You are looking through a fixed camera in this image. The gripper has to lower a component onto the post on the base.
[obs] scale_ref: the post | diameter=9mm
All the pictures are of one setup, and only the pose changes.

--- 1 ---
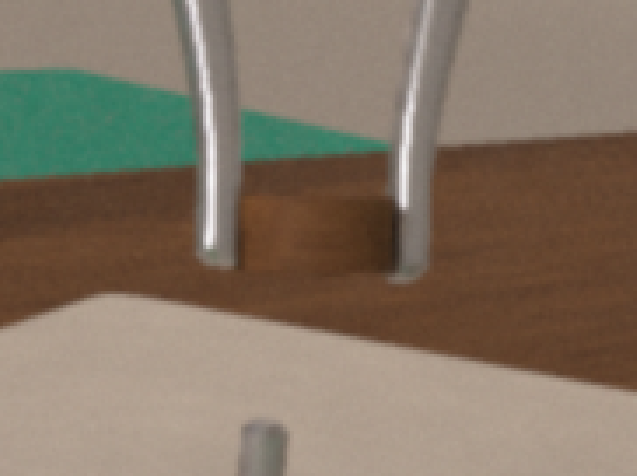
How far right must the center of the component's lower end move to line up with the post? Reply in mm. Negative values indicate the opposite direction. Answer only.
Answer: -5.3
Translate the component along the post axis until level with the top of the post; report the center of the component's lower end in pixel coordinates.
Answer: (295, 424)
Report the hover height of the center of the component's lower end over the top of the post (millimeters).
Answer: 29.7

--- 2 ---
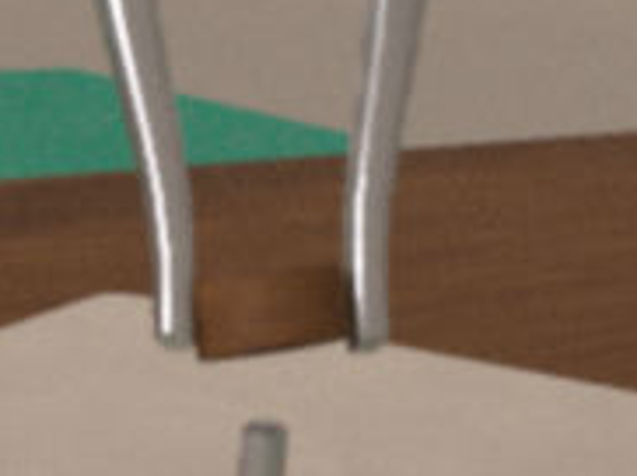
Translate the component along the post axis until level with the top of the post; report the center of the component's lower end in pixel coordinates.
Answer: (266, 423)
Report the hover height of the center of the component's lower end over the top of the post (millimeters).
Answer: 14.1

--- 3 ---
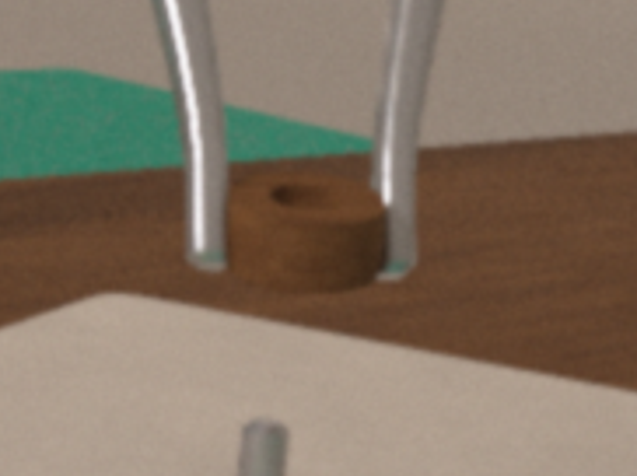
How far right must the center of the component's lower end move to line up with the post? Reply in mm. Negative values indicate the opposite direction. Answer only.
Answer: -3.1
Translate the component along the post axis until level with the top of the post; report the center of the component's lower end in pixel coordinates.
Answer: (284, 418)
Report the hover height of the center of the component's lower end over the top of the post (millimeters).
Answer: 29.3

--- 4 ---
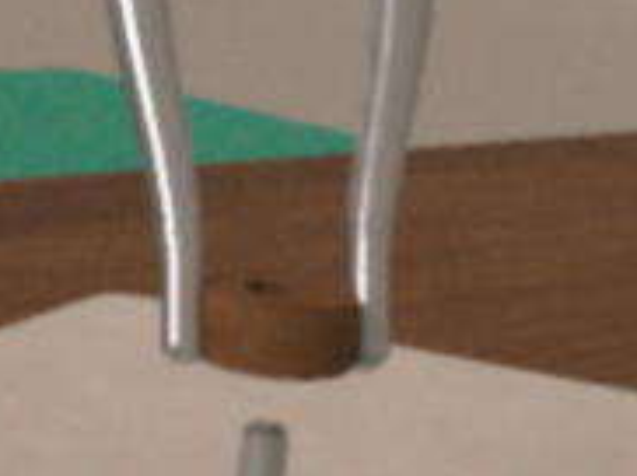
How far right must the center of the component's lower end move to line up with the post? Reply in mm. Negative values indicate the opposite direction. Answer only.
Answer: 0.0
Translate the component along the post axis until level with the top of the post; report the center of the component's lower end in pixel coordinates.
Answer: (266, 421)
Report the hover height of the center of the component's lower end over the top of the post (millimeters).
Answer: 11.7

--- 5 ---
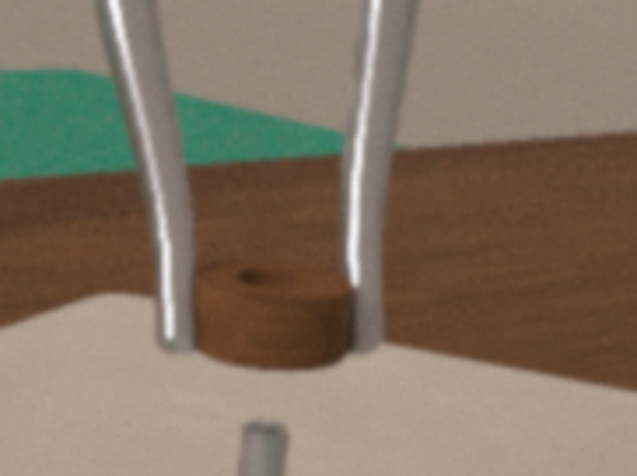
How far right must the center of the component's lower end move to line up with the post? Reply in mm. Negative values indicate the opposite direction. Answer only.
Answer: 1.2
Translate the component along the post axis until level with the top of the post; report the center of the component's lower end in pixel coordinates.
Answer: (261, 415)
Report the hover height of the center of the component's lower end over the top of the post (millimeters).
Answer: 12.9

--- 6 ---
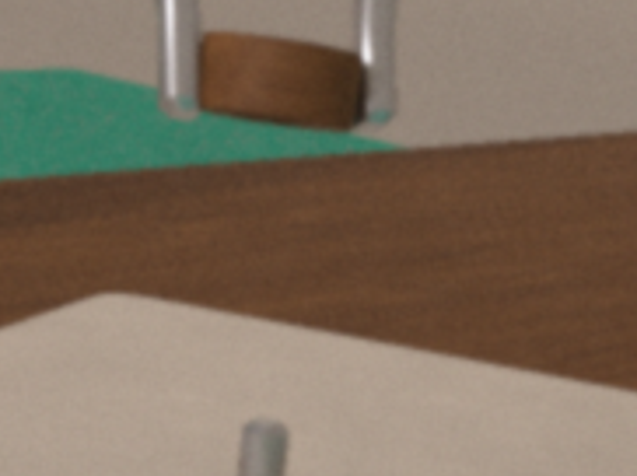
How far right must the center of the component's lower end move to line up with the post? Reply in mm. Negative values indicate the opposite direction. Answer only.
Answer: 5.1
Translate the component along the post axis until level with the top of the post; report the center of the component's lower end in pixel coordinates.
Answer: (239, 420)
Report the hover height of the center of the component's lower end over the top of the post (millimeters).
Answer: 56.5

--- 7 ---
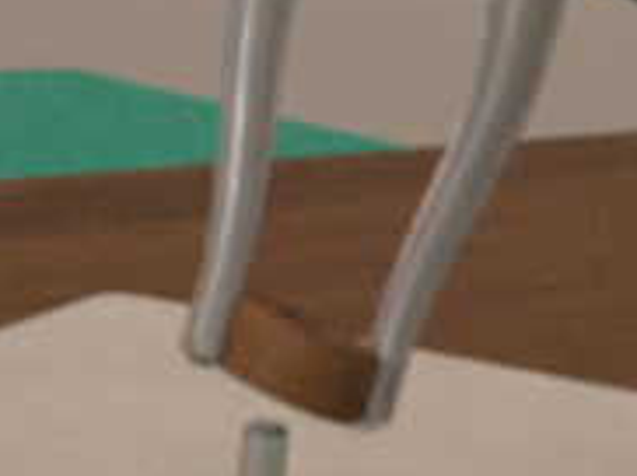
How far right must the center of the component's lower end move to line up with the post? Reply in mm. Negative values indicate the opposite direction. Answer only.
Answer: -2.0
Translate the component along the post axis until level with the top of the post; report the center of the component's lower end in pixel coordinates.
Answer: (277, 425)
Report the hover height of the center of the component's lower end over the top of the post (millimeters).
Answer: 6.7

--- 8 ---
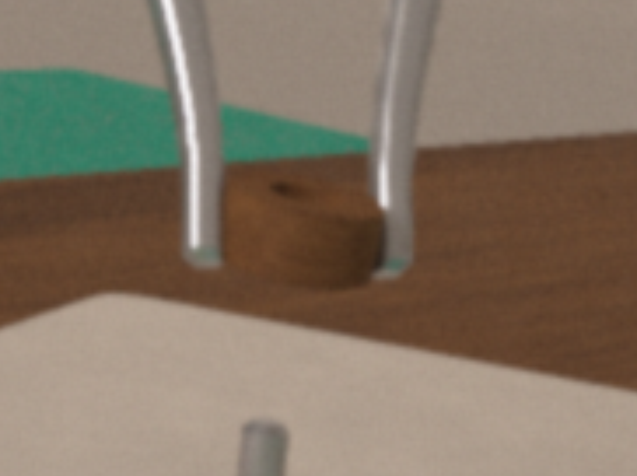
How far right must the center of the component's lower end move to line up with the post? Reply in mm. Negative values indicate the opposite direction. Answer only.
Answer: -1.7
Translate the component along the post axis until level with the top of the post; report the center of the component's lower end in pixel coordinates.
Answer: (276, 420)
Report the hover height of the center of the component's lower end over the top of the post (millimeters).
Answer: 29.9
